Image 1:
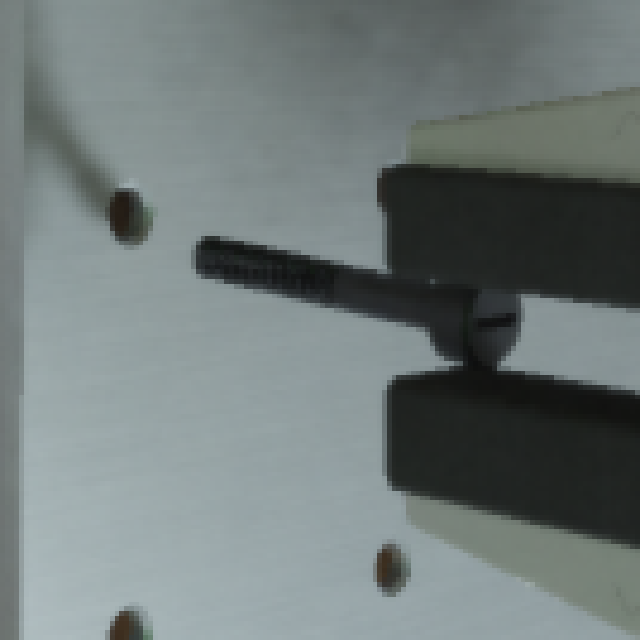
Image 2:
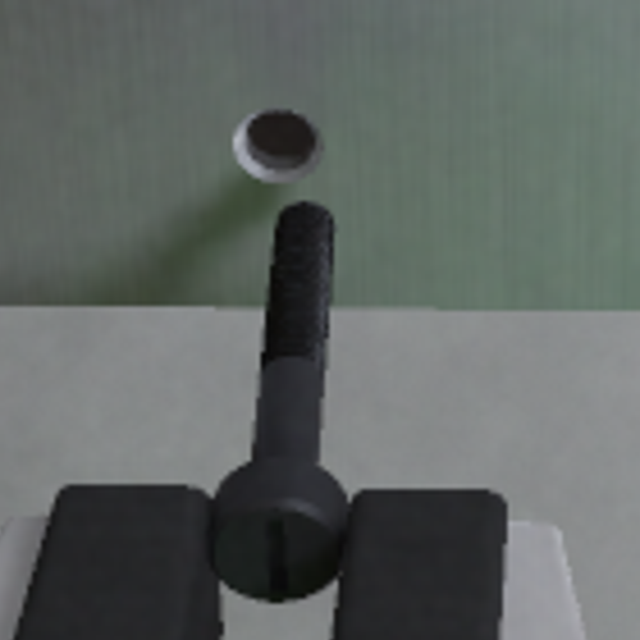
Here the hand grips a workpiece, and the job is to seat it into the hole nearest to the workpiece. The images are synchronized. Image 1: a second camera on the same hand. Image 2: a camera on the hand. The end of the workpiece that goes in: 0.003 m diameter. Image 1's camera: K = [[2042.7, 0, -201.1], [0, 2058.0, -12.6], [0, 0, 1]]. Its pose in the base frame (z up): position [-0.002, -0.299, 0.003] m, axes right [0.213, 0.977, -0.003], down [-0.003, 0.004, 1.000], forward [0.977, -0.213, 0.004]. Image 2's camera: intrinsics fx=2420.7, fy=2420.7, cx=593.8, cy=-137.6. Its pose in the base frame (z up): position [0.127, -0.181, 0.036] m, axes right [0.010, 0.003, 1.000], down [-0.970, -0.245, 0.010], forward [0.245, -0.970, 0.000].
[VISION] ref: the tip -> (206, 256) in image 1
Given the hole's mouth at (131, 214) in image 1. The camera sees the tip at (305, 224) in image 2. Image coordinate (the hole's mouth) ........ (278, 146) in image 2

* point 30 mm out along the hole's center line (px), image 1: (504, 262)
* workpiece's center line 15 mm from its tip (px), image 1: (388, 297)
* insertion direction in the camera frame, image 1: [-0.60, 0.00, 0.80]
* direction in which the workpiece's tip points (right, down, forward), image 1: [-0.59, -0.06, 0.81]
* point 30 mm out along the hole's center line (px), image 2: (189, 556)
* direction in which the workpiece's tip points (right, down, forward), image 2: [-0.05, -0.46, 0.88]
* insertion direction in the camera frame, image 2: [0.00, -0.45, 0.89]
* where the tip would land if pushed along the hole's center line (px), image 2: (320, 145)
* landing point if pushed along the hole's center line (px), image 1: (131, 245)
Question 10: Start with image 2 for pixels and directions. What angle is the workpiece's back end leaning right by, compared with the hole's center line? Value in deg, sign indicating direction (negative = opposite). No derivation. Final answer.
3
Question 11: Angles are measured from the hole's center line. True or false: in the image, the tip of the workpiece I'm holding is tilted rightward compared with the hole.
False
